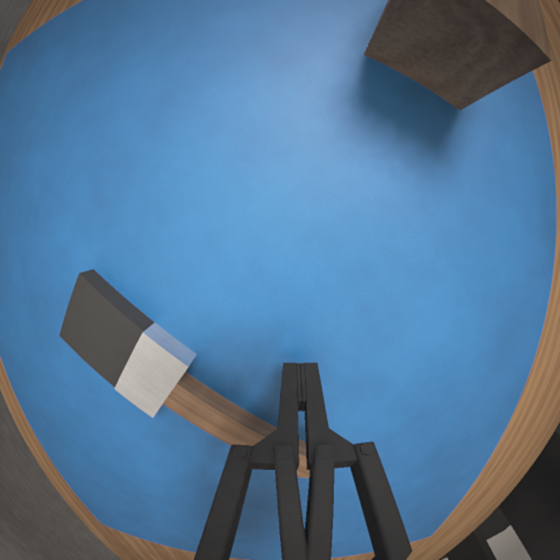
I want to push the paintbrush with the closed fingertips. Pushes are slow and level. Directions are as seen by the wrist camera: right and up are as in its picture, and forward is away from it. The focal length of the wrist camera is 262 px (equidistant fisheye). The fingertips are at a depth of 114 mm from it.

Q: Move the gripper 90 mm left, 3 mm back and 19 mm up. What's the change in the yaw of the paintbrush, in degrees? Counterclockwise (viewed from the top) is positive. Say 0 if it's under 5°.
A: 24
